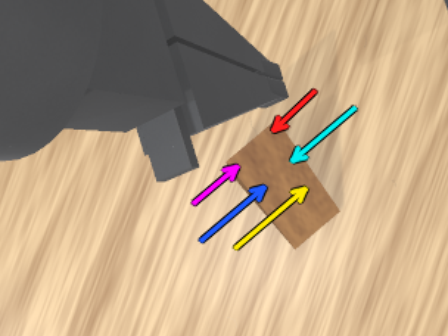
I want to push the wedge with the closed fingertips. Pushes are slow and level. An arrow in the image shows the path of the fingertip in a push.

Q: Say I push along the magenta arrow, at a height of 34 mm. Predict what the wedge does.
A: It slides, and turns clockwise by about 15° (seen from above).
